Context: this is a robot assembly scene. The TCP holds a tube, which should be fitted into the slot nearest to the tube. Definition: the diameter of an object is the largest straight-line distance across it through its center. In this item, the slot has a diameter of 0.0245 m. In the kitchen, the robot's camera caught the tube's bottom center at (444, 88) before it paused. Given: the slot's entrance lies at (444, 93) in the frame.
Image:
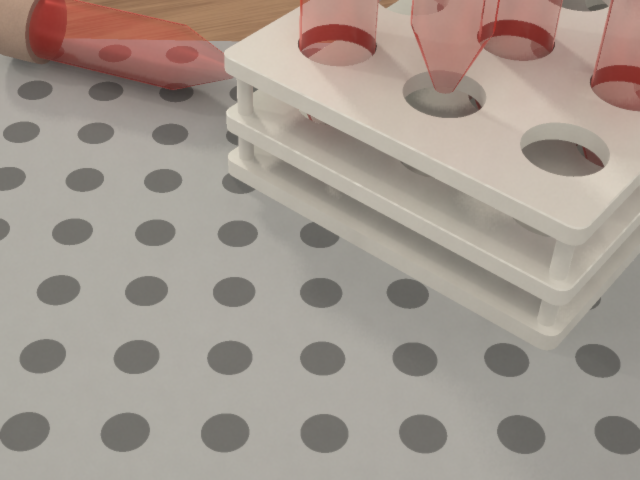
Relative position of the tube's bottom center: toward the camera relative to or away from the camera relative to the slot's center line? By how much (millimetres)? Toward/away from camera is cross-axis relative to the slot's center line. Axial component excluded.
toward, 0.1 mm
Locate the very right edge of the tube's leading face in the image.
(454, 89)
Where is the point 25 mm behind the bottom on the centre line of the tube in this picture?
(454, 11)
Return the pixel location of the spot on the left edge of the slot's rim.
(402, 88)
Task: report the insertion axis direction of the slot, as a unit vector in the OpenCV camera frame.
[-0.03, 0.74, 0.67]
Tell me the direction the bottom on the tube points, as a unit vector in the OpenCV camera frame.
[-0.03, 0.74, 0.67]
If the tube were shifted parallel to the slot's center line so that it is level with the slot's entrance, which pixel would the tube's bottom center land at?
(443, 93)
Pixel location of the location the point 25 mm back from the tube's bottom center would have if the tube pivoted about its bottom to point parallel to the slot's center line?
(454, 11)
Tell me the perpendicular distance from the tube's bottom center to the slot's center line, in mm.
0.2 mm
